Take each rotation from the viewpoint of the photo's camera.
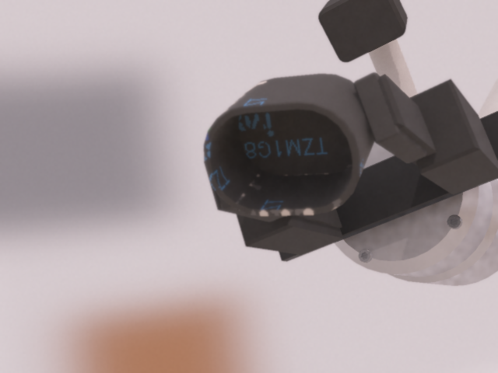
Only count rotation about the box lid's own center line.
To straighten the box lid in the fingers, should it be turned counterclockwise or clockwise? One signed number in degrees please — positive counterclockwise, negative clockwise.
20

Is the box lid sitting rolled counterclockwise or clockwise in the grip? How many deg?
clockwise, 20°
